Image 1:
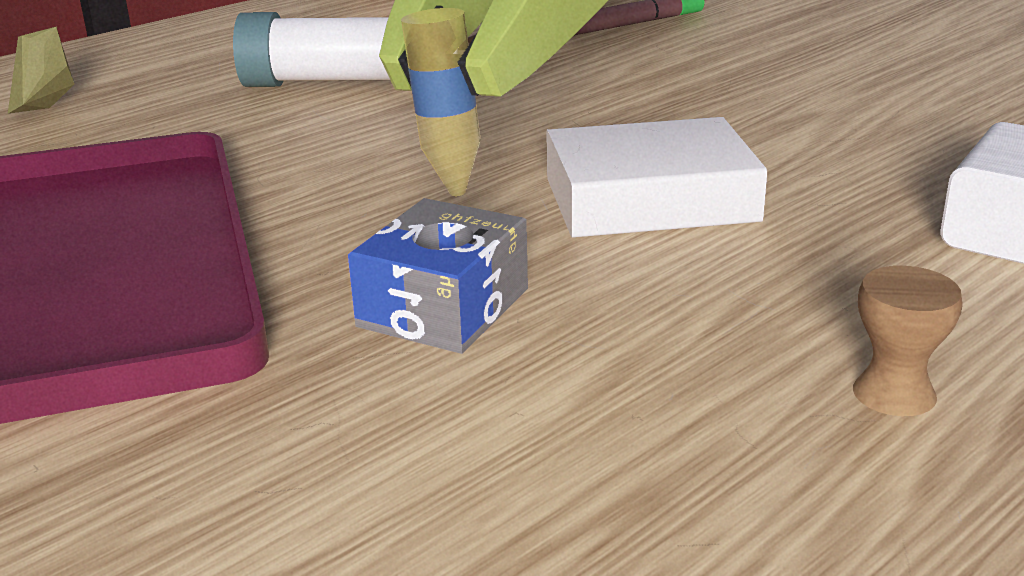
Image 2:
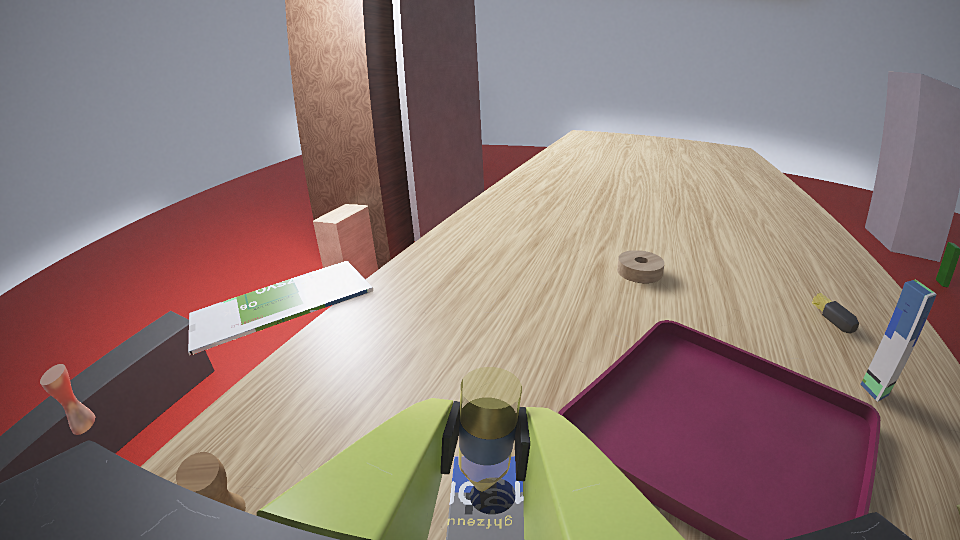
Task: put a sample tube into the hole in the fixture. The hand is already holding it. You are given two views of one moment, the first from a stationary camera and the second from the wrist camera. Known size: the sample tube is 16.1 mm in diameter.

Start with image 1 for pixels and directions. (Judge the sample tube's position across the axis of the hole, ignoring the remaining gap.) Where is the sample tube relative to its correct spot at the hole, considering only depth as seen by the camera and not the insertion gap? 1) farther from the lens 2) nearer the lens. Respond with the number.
1

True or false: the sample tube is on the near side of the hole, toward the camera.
False

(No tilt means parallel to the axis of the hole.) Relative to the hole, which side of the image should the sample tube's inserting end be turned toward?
Left

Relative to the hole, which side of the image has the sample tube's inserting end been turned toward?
Right

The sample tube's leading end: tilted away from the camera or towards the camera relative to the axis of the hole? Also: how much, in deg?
3 degrees towards

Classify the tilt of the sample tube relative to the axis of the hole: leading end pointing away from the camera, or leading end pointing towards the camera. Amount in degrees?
3 degrees towards
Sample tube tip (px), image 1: (457, 193)
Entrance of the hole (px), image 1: (442, 235)
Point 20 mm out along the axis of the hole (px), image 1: (438, 168)
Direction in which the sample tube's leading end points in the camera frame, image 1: [0.11, 0.89, 0.44]
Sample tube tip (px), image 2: (481, 486)
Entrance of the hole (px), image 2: (492, 495)
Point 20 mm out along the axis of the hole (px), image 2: (490, 464)
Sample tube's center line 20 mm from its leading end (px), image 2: (485, 452)
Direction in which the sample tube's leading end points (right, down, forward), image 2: [-0.05, 0.89, 0.45]
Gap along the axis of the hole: 12 mm
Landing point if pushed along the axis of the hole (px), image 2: (483, 503)
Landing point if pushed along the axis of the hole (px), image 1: (459, 232)

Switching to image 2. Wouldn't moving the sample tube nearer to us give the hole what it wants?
No

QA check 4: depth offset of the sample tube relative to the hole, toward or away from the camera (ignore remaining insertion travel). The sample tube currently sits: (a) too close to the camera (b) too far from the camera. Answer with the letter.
a
